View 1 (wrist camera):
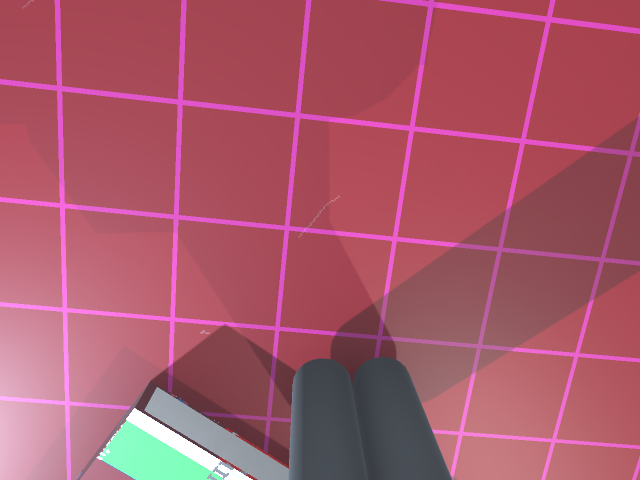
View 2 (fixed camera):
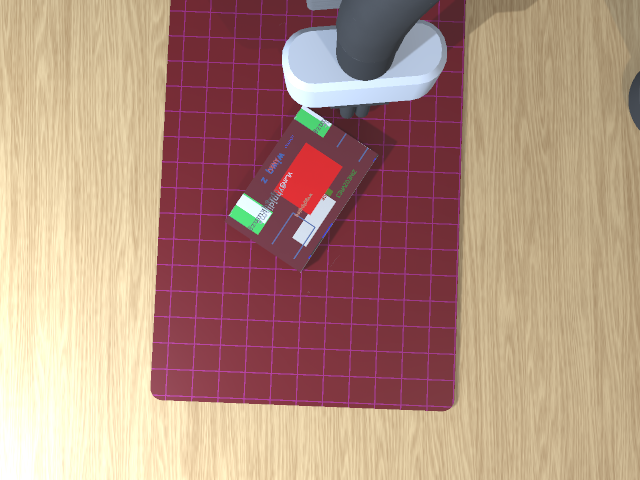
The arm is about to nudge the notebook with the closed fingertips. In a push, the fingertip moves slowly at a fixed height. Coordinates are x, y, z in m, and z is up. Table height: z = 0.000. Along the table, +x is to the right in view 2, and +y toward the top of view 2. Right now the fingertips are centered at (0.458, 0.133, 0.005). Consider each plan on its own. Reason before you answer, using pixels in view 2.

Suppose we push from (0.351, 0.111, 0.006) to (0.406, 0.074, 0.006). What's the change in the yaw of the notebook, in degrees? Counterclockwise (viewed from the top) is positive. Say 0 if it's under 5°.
Center of mass: (301, 188)
Path: (242, 129) to (300, 167)
Looking along the push, its line passes 0.016 m left of the center of mass.
Pushing on the left turns it clockwise.
Answer: -20

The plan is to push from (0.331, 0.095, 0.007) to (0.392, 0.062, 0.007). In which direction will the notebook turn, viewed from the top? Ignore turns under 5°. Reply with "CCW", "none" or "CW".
Center of mass: (301, 188)
Path: (221, 145) to (284, 179)
The line of the push goes through the center of mass.
That leaves almost no lever to turn it.
Answer: none

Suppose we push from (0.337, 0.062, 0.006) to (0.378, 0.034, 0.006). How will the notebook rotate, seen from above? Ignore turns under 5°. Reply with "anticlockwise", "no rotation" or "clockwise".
Center of mass: (301, 188)
Path: (227, 180) to (270, 209)
Looking along the push, its line passes 0.033 m right of the center of mass.
Pushing on the right turns it counterclockwise.
Answer: anticlockwise

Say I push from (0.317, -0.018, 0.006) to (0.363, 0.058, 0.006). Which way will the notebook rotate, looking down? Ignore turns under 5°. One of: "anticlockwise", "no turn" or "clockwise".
Center of mass: (301, 188)
Path: (205, 264) to (254, 184)
Looking along the push, its line passes 0.041 m left of the center of mass.
Pushing on the left turns it clockwise.
Answer: clockwise

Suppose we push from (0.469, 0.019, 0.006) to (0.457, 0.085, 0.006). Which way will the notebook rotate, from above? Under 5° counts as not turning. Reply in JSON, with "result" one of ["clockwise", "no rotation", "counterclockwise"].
Center of mass: (301, 188)
Path: (366, 225) to (353, 155)
Looking along the push, its line passes 0.054 m right of the center of mass.
Pushing on the right turns it counterclockwise.
Answer: {"result": "counterclockwise"}
